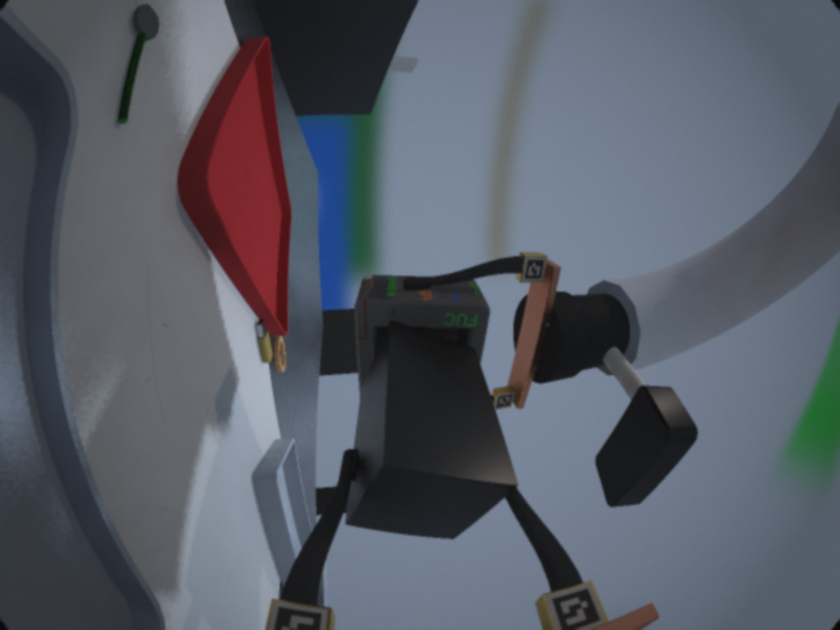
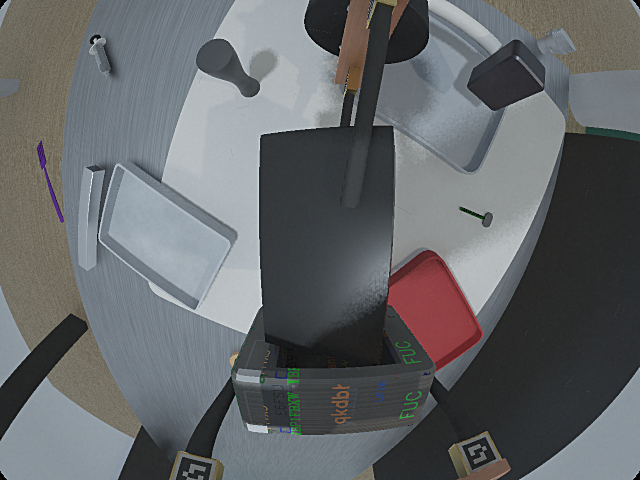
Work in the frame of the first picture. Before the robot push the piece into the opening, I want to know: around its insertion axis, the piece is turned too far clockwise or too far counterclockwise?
Too far clockwise
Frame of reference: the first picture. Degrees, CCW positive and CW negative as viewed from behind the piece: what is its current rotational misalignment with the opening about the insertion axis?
-20°
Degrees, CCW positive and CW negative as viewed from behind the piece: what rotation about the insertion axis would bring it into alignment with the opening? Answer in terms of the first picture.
20°
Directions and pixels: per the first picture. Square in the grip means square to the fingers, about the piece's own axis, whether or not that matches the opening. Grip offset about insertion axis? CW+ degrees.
+20°
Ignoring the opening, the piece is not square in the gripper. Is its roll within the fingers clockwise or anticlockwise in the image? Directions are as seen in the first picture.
Clockwise
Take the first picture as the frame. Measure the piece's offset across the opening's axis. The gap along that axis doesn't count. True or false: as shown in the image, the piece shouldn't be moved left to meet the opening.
True
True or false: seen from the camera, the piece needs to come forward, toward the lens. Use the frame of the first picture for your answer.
False
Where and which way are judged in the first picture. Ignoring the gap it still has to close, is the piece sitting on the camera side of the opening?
Yes
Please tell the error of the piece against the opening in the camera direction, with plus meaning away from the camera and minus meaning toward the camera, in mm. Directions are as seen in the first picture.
-0.9 mm
